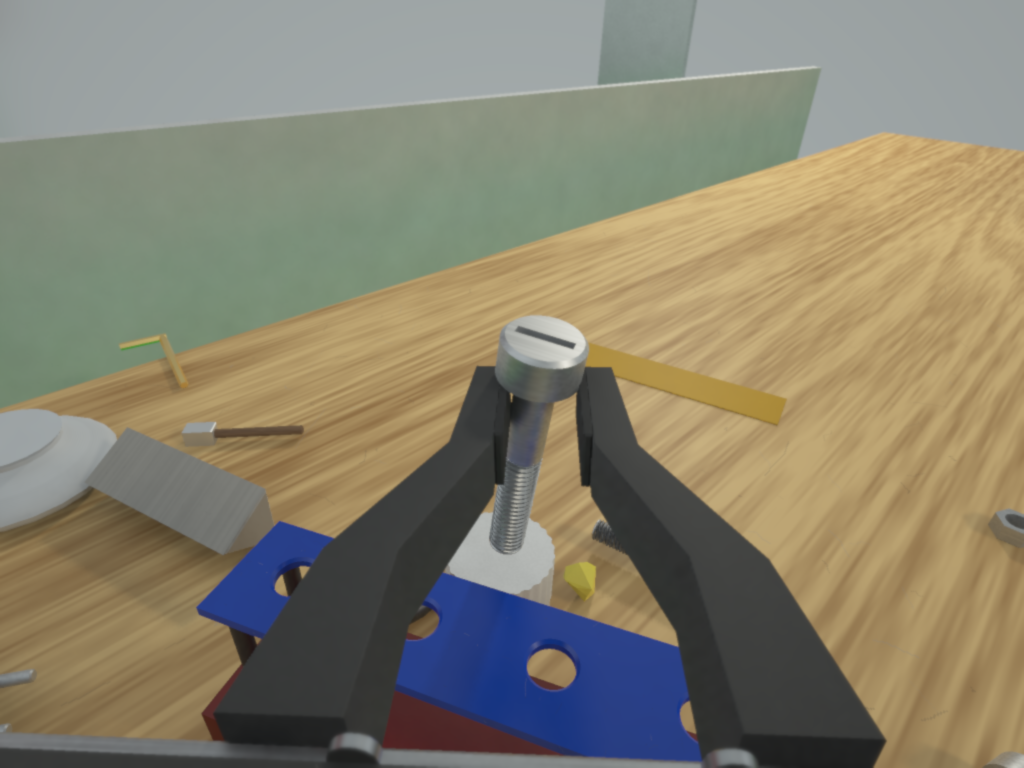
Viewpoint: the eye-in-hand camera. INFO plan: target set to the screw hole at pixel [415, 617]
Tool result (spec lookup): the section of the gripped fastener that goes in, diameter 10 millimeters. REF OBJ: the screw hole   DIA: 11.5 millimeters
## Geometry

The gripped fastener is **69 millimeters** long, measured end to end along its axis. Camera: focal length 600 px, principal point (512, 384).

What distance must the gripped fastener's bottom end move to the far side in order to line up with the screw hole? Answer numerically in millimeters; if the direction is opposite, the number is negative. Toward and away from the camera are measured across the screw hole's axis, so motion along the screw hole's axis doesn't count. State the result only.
-22

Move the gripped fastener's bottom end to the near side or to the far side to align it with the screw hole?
Near side

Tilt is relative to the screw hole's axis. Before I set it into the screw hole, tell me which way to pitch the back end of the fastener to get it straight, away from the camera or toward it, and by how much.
Away from the camera by 7°

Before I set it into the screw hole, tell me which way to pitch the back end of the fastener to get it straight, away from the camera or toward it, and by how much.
Away from the camera by 7°

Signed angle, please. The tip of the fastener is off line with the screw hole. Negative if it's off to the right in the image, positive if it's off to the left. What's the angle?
5°
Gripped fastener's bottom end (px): (506, 540)
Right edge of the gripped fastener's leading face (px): (523, 540)
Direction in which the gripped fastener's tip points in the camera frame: [-0.13, 0.78, 0.61]
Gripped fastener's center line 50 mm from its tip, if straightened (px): (511, 389)
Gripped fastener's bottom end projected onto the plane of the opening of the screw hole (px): (505, 544)
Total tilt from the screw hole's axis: 8°
